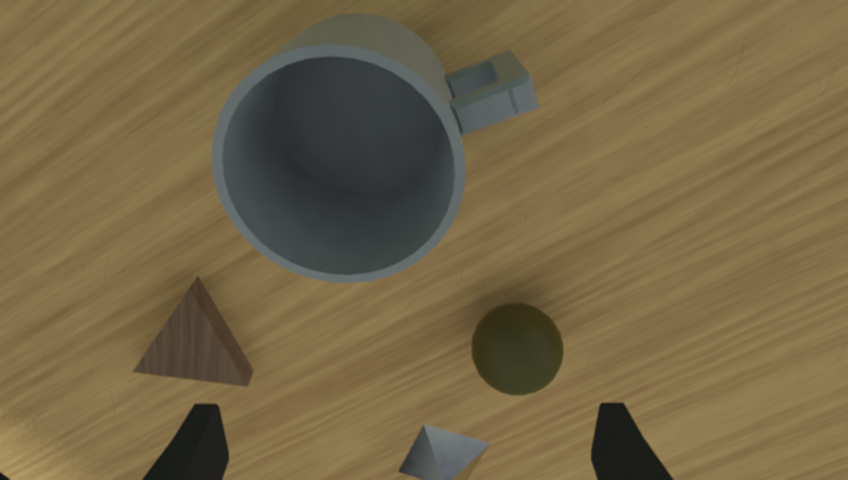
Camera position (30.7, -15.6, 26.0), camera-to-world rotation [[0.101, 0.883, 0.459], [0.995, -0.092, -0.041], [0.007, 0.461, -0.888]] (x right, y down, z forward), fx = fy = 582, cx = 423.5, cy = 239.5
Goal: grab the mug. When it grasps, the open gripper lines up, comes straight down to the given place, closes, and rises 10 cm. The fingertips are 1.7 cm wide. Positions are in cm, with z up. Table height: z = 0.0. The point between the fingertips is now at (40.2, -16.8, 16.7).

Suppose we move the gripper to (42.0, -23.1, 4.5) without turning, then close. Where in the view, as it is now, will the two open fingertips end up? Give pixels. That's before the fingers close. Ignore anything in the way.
(174, 258) and (366, 258)

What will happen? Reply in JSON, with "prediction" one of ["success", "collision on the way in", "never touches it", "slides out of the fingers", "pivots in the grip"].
{"prediction": "never touches it"}

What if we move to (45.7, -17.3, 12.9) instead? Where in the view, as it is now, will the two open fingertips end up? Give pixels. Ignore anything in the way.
(287, 472) and (541, 471)

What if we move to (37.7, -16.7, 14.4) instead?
(229, 279) and (575, 278)

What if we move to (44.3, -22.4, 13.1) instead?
(113, 456) and (376, 455)

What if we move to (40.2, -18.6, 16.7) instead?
(143, 438) and (511, 437)
